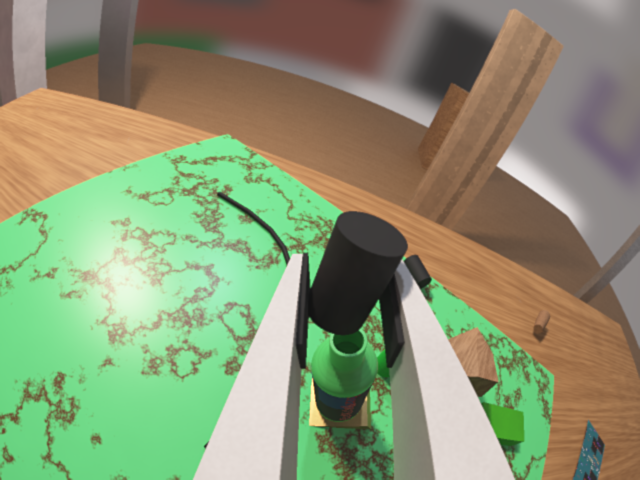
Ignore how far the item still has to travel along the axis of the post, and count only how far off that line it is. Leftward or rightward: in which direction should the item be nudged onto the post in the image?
Rightward
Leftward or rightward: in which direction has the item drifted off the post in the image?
Leftward
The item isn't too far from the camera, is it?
No, it isn't.
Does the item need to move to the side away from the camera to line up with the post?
Yes
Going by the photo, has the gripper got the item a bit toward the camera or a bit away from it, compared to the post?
A bit toward the camera, 3 mm.
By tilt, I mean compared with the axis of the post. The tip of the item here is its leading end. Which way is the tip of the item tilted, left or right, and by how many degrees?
Left, 16.1 degrees
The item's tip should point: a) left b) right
b
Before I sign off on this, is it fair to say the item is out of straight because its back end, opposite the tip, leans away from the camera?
Yes
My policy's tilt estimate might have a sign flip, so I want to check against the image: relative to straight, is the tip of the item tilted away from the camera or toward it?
The tip is tilted toward the camera.
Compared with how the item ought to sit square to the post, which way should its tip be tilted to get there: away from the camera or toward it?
Away from the camera
